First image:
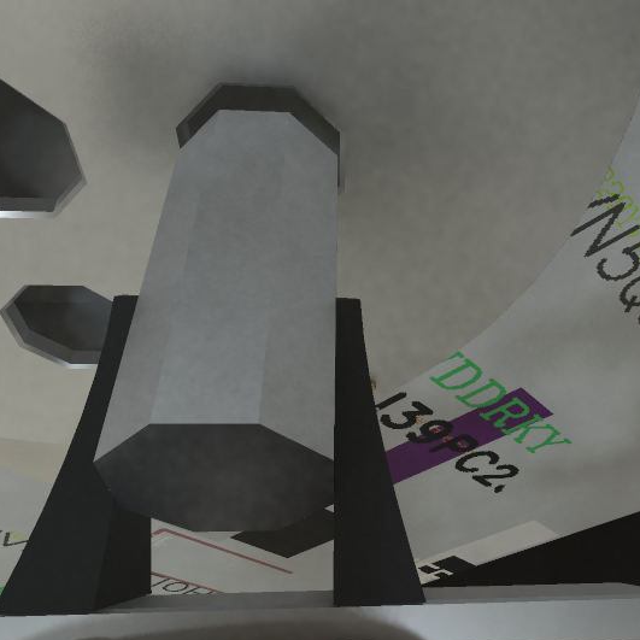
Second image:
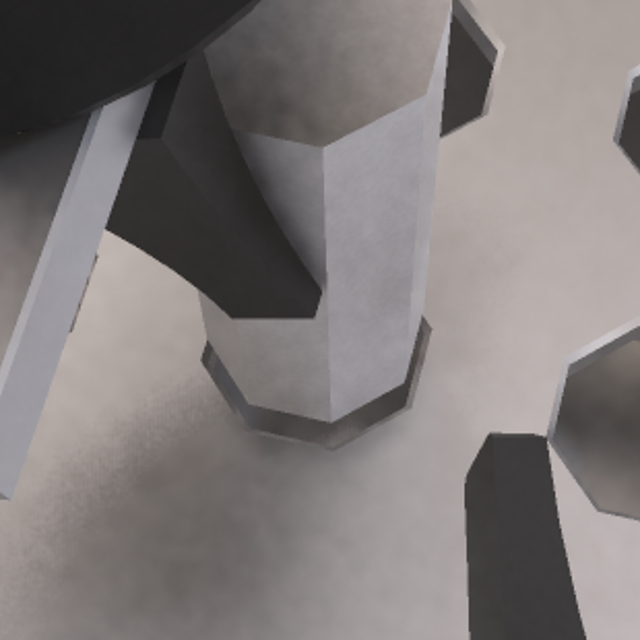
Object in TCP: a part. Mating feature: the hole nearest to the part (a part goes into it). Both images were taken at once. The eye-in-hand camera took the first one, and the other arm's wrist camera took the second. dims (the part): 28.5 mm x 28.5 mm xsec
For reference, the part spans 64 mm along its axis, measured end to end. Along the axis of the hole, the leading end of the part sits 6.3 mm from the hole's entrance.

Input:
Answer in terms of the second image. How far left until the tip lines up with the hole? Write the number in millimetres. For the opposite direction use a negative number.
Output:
0.0
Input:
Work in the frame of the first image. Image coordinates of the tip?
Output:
(261, 180)
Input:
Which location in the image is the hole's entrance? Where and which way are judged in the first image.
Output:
(264, 160)
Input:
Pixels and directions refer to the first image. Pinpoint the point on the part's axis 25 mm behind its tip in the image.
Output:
(249, 272)
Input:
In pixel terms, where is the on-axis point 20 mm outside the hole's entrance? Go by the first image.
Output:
(255, 227)
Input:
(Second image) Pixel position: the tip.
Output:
(315, 323)
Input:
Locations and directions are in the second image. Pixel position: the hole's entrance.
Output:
(316, 344)
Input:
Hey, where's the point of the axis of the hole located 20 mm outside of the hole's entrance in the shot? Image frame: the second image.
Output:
(313, 274)
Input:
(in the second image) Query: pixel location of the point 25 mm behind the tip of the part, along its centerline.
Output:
(311, 228)
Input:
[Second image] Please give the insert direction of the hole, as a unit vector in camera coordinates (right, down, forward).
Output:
[0.01, 0.32, 0.95]
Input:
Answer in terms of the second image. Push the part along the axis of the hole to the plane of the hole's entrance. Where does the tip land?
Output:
(316, 344)
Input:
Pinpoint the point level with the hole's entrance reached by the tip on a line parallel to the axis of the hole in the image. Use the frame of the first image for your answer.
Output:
(264, 160)
